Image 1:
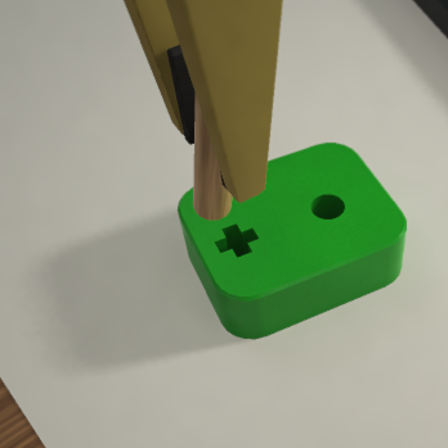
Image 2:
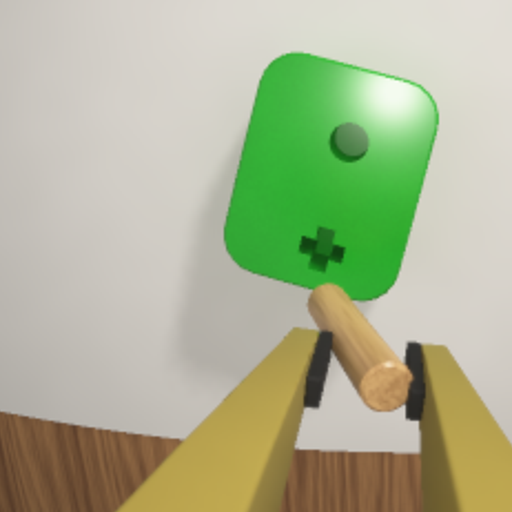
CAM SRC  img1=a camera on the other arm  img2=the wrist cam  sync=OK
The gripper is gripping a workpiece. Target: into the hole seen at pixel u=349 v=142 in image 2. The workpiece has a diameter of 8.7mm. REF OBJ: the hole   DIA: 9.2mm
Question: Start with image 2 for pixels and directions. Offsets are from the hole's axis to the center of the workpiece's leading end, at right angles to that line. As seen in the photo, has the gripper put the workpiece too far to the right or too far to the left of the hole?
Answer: It has put it too far to the left.
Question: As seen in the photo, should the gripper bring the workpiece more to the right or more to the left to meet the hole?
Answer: It should bring it more to the right.
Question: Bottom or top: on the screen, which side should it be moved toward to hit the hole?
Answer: top
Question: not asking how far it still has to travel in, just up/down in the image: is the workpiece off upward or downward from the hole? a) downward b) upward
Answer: a
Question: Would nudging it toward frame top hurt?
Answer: No
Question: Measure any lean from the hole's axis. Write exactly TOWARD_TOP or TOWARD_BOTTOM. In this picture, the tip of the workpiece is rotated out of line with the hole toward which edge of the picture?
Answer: TOWARD_TOP
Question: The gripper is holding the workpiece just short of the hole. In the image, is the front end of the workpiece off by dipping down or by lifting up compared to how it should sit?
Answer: up
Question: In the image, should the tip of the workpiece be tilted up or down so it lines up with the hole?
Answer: down
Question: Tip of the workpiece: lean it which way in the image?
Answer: Right
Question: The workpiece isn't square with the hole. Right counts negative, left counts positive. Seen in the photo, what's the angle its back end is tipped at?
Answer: -17.3°
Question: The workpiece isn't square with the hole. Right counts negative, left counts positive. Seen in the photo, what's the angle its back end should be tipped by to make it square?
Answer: 17.3°
